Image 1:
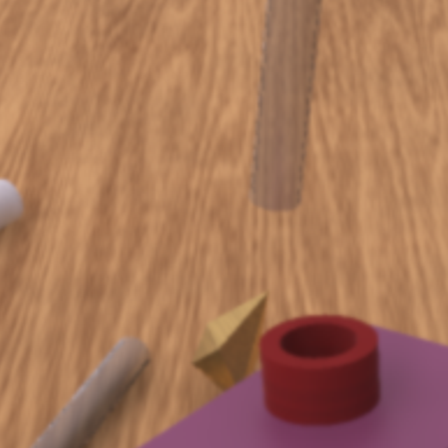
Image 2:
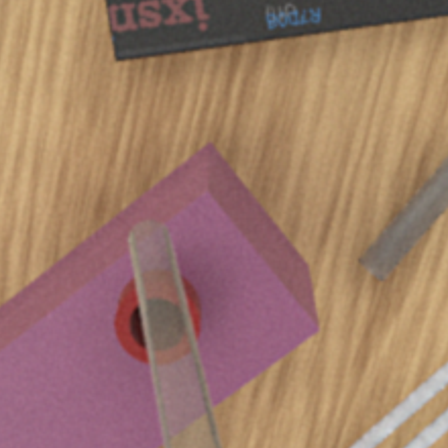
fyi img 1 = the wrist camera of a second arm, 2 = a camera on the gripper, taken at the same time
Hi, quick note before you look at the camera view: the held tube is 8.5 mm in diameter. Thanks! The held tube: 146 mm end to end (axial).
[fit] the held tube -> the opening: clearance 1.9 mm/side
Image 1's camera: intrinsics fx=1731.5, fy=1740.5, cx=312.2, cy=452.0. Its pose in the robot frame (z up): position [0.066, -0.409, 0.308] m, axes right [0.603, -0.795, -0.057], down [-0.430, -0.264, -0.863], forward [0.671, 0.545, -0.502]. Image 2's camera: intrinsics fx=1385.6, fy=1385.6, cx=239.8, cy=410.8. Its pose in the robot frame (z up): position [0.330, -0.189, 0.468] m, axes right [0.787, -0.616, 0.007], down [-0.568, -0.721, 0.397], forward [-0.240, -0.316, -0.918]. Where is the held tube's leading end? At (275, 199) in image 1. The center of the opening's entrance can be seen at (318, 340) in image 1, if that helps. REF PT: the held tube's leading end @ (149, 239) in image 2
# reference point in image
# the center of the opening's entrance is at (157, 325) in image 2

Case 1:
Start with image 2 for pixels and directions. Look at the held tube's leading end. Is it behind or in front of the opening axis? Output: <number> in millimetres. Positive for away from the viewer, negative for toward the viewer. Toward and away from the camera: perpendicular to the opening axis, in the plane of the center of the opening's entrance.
-22.8
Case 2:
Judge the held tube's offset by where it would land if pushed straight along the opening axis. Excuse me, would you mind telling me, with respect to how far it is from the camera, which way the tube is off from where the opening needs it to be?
Too near the camera
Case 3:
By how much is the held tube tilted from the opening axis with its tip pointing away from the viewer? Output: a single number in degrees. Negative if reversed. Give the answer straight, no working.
-5
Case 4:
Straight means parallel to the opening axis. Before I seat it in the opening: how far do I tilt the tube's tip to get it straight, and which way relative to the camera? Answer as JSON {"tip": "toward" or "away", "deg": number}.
{"tip": "away", "deg": 5}
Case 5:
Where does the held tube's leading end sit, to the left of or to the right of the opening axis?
Left
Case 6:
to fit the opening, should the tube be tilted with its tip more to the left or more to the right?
right
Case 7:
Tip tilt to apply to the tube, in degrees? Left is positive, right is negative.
-9°
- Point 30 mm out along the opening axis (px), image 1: (307, 156)
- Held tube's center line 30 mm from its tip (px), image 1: (292, 21)
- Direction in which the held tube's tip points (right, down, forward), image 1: [-0.10, 0.82, 0.56]
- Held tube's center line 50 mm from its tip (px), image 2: (174, 355)
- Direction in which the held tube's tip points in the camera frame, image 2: [-0.14, -0.49, 0.86]
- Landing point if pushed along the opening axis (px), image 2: (153, 220)
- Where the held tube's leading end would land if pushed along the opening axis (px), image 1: (281, 282)
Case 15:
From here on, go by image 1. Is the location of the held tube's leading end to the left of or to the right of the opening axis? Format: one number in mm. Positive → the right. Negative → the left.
-5.4
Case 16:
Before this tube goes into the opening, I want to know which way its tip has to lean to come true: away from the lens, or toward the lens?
Toward the lens
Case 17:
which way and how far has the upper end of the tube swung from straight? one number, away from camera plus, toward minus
-5°
